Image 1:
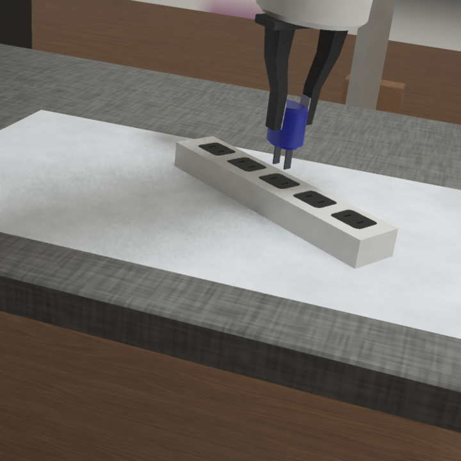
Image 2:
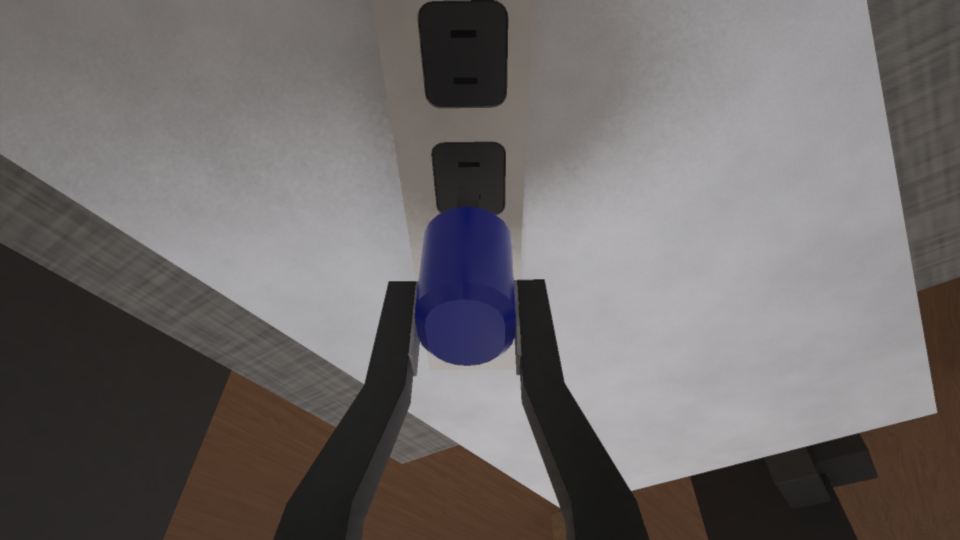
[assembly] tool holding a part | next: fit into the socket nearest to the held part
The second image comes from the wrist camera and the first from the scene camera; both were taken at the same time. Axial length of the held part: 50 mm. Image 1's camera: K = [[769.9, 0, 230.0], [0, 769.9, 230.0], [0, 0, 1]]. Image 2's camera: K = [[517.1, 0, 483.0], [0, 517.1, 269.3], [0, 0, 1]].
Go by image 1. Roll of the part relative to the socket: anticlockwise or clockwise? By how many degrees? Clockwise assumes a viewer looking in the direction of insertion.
0 degrees
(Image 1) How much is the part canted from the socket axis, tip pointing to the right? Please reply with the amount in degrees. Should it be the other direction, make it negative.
0
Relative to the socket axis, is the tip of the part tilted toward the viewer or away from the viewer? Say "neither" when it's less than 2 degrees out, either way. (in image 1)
neither
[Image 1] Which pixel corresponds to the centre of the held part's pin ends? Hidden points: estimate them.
(281, 166)
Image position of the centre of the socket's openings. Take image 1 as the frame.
(279, 180)
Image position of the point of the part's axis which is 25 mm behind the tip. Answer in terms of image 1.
(285, 136)
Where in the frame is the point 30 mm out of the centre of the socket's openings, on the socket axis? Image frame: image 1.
(284, 144)
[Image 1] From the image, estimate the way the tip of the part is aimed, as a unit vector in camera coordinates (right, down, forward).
[-0.10, 0.90, 0.43]
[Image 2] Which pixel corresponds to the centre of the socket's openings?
(469, 181)
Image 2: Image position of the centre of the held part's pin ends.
(469, 204)
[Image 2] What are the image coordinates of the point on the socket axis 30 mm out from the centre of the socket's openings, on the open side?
(468, 243)
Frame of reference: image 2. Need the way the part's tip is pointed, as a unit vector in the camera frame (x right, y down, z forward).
[0.00, -0.71, 0.71]
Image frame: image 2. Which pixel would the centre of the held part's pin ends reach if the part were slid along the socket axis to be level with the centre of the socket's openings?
(469, 181)
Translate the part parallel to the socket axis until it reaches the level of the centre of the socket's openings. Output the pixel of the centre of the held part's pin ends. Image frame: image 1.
(279, 180)
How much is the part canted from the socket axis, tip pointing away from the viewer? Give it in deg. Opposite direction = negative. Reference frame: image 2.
0
